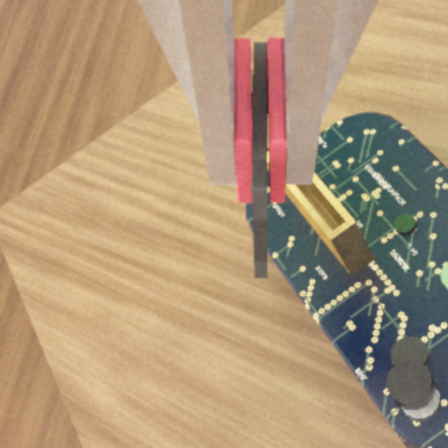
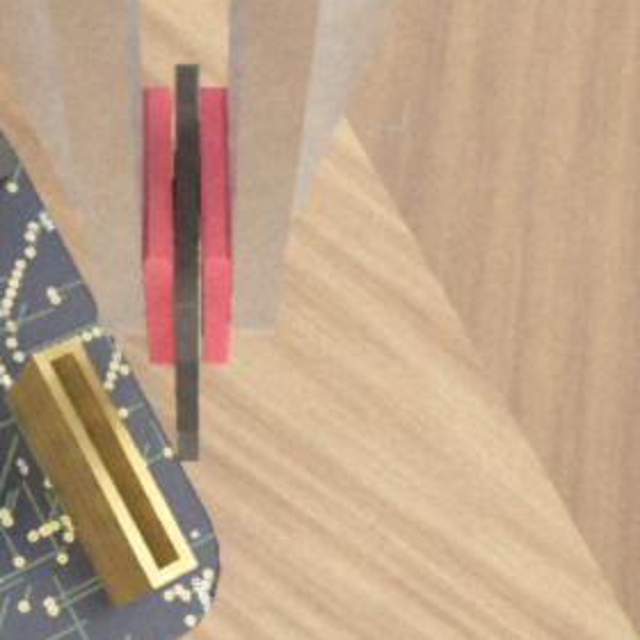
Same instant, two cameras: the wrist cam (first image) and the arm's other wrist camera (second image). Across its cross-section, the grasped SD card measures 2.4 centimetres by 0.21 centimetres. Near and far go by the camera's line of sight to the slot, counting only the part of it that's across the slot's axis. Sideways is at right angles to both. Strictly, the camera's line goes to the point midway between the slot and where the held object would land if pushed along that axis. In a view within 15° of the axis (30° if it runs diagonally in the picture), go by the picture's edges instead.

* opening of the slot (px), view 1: [303, 183]
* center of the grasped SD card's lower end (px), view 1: [261, 213]
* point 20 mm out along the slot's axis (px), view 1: [266, 117]
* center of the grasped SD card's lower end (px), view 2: [188, 355]
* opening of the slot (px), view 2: [114, 459]
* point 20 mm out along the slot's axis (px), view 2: [178, 406]
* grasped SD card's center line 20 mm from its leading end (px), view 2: [187, 254]
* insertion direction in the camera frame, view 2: [-0.34, 0.29, 0.90]
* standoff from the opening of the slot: 7.2 mm
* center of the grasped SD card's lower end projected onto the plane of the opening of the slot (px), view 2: [166, 376]
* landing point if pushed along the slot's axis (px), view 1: [275, 234]
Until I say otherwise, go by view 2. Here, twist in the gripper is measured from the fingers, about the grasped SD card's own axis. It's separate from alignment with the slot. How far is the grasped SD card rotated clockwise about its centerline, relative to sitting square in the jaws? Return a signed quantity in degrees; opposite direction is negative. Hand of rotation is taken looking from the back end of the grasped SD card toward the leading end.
1
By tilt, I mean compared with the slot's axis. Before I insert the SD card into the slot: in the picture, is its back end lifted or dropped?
Lifted
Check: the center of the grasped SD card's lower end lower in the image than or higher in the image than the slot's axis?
higher
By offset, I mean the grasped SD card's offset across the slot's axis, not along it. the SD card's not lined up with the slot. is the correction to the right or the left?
to the left
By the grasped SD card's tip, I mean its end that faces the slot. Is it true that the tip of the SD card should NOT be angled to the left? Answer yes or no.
no
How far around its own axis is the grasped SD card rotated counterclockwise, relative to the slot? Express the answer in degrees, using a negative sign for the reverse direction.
-32
